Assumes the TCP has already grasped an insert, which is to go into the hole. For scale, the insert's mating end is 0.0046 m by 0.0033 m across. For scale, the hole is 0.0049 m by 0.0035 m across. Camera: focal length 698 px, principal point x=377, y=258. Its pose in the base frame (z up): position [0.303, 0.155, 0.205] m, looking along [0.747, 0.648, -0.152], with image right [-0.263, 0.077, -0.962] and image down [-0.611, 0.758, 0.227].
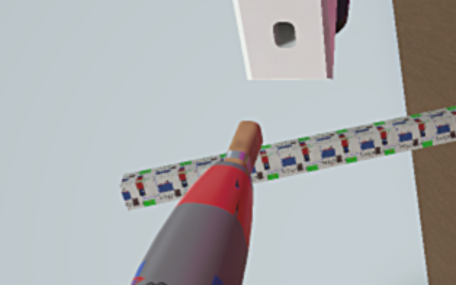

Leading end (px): x=251, y=132
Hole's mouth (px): x=284, y=35
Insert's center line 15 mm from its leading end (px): x=221, y=209
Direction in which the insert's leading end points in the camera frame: [0.16, -0.78, 0.60]
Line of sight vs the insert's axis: 46 degrees
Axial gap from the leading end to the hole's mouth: 20.6 mm
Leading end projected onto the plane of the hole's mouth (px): x=264, y=46
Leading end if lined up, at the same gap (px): x=273, y=121
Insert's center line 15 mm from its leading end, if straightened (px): x=239, y=209

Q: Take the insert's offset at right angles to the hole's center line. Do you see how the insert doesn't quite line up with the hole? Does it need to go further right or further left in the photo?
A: It needs to go further right.

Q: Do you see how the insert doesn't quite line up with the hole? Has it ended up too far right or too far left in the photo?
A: It's ended up too far left.

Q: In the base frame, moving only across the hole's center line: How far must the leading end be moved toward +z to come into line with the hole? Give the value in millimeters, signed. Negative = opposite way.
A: -3.4

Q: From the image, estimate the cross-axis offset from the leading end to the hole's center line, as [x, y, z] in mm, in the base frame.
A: [-1.3, -1.8, -3.4]

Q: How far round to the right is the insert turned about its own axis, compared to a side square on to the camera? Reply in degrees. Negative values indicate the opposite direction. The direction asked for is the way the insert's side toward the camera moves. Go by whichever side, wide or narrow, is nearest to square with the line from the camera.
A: -24

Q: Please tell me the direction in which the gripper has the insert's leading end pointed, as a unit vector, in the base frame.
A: [0.89, -0.19, -0.42]

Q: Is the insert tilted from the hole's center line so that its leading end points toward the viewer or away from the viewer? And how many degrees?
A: 3 degrees toward

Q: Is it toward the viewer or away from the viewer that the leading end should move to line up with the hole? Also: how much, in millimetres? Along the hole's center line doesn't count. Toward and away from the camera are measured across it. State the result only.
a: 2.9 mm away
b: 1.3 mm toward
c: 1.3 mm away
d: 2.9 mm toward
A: d

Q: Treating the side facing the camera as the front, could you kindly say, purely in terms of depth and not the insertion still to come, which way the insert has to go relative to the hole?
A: Toward the front

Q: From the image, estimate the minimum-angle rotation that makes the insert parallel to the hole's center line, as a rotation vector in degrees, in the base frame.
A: [-2, -9, 0]

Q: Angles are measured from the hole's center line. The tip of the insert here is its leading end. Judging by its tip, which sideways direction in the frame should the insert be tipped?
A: Left

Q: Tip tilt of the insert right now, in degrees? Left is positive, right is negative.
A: -9°
